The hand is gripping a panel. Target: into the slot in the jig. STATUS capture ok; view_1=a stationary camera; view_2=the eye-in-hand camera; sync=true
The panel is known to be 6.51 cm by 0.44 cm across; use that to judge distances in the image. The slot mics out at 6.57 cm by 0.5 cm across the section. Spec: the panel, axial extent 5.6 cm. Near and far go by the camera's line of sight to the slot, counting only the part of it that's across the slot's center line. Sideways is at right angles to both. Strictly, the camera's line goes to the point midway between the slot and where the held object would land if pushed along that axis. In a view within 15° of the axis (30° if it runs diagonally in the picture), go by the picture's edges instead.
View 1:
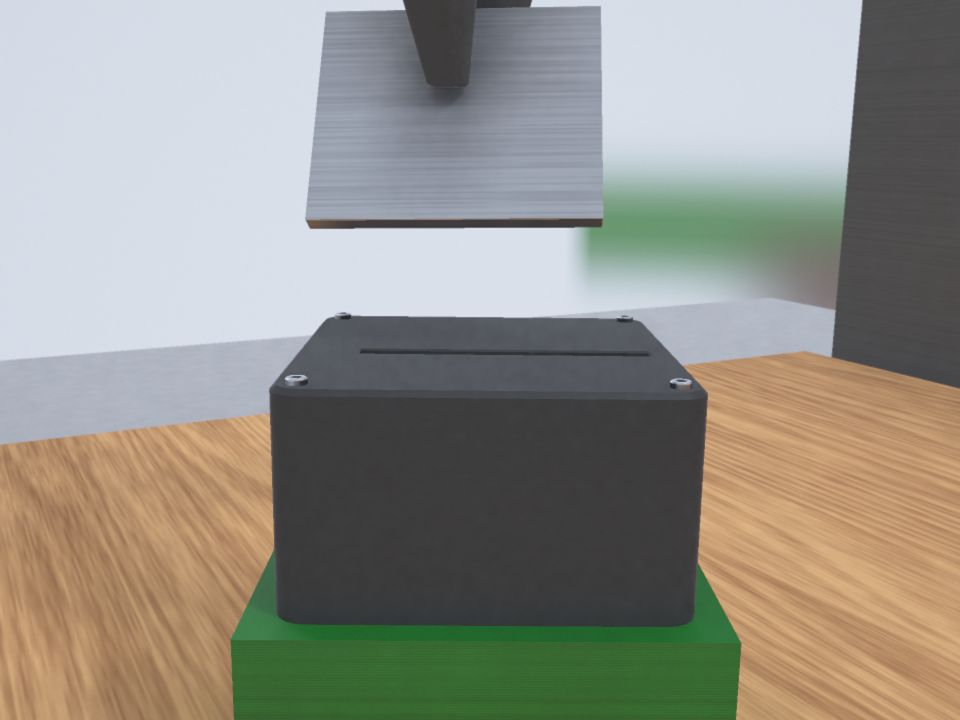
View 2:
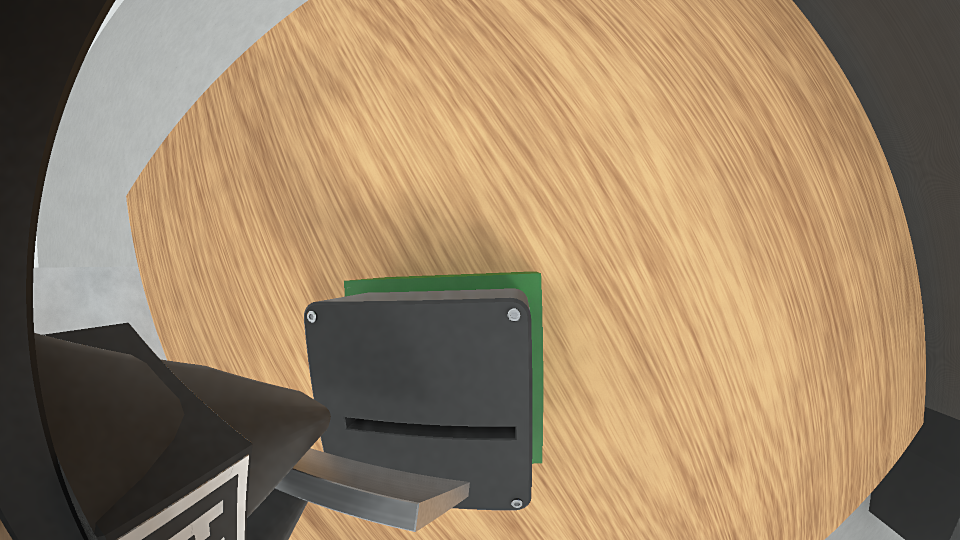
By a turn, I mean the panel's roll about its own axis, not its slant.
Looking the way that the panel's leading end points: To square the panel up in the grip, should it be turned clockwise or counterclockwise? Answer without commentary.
Clockwise
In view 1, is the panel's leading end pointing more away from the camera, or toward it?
Toward
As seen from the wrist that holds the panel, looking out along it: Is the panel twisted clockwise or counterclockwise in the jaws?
Counterclockwise
